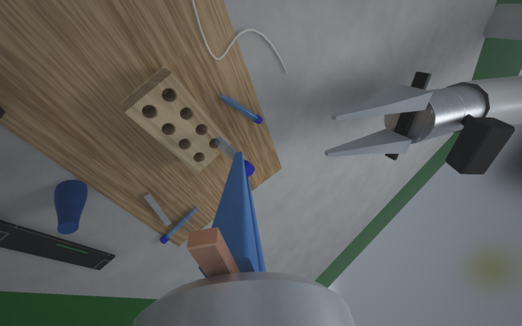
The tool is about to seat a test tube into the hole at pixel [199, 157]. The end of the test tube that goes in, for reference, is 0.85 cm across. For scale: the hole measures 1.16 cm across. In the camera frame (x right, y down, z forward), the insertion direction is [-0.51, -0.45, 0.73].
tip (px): [216, 138]
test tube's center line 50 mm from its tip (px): [238, 160]
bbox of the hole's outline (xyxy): [193, 152, 204, 162]
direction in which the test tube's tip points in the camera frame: [-0.51, -0.45, 0.73]
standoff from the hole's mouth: 13.7 mm
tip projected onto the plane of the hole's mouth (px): [211, 133]
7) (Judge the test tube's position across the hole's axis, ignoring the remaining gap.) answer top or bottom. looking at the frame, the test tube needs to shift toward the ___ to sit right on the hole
bottom
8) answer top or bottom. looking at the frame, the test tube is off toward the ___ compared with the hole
top
